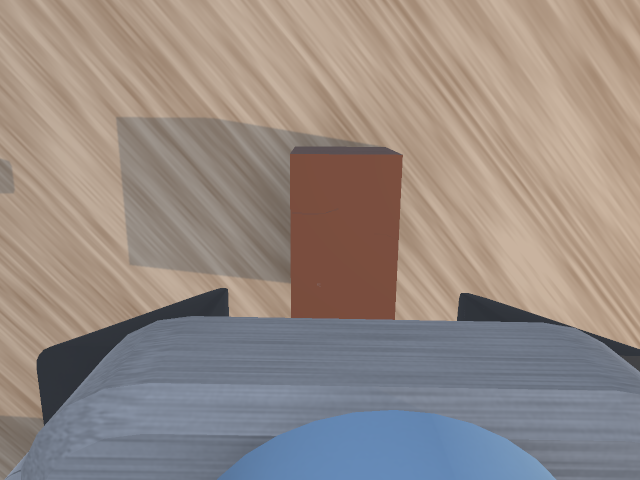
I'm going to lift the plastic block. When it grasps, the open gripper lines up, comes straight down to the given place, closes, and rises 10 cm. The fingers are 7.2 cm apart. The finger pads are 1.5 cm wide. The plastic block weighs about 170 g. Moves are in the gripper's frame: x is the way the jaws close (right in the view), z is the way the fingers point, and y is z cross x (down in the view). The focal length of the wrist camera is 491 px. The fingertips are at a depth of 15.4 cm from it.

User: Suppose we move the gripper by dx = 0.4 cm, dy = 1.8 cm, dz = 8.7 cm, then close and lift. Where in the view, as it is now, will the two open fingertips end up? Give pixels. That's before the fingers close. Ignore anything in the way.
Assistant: [267, 277] and [413, 280]

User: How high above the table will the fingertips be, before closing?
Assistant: 2.8 cm

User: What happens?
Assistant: It's held firmly, and lifts cleanly.
